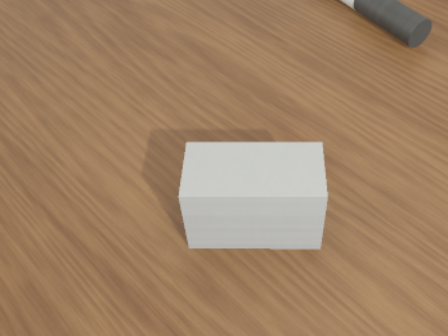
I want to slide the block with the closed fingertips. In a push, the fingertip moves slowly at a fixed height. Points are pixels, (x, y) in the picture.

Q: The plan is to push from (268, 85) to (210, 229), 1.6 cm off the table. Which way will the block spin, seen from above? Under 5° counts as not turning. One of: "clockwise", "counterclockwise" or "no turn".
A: counterclockwise
